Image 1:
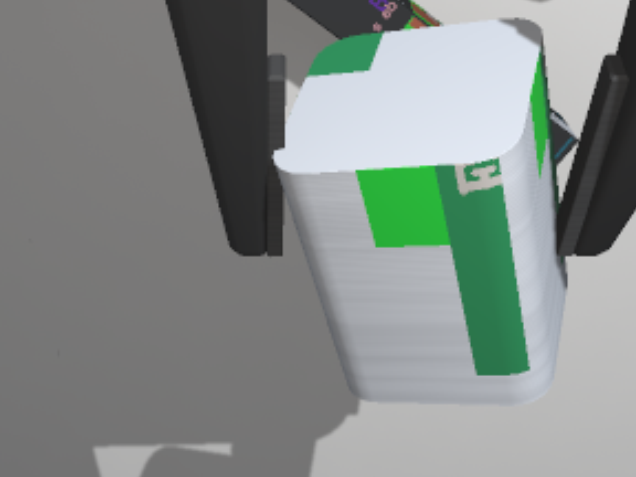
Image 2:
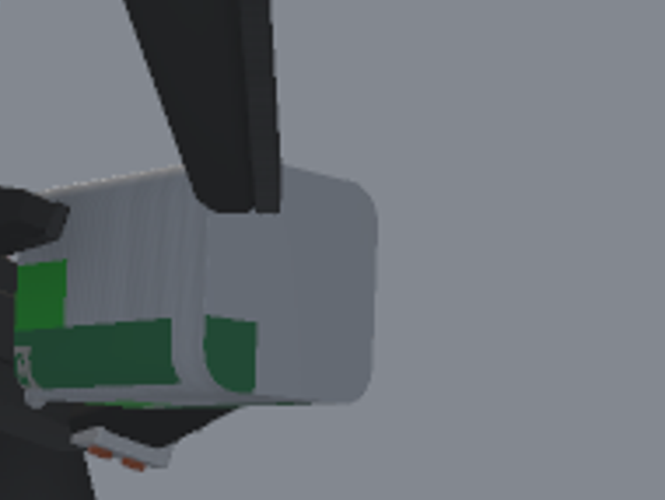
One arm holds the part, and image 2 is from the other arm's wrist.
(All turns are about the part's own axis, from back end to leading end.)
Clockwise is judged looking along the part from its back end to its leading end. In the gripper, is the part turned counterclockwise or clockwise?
Clockwise
